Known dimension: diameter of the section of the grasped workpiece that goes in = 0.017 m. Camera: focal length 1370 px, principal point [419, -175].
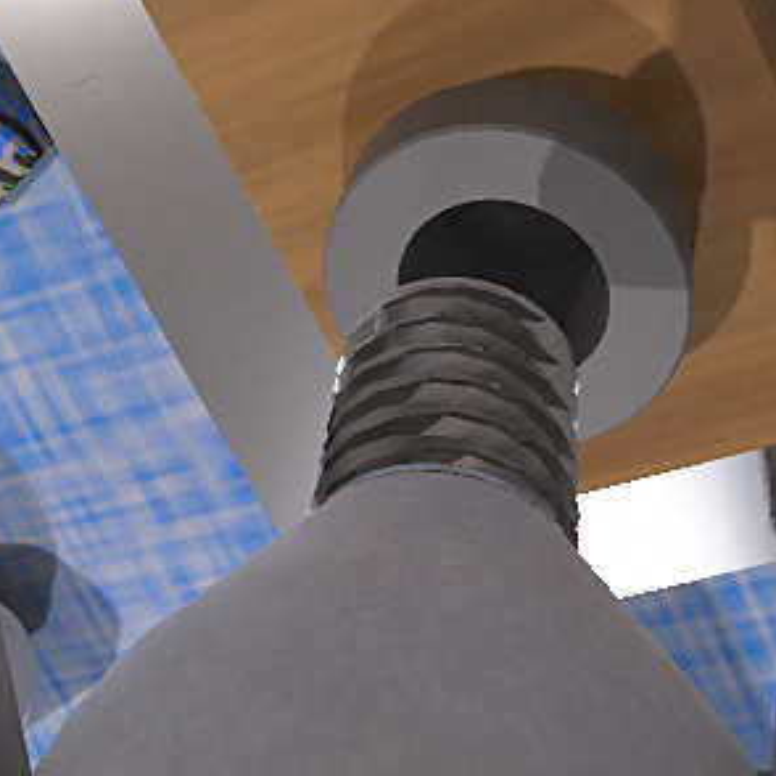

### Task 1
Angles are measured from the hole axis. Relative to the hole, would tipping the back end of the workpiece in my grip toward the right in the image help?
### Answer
No
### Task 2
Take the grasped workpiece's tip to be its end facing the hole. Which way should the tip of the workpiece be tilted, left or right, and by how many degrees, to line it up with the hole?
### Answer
Right, 6 degrees
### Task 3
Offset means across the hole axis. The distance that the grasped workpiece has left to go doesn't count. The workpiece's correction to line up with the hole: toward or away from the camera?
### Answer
Away
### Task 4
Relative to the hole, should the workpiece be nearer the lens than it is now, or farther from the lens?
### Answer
Farther
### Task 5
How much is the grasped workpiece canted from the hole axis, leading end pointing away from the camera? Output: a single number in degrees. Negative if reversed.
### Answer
-5
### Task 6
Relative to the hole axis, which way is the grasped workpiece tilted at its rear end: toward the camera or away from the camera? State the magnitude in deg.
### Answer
5° away
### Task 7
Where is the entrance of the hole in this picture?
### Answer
[502, 294]
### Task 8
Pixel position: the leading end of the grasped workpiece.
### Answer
[459, 364]
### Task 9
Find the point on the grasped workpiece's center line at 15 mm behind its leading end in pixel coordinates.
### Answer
[441, 549]
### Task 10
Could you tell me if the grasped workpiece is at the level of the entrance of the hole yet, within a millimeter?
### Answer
No
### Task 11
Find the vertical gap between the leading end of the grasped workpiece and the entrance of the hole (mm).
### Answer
17.6
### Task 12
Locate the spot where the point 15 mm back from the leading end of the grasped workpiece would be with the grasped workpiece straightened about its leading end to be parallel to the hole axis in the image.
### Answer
[420, 526]
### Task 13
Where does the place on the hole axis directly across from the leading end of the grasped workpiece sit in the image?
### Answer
[470, 441]
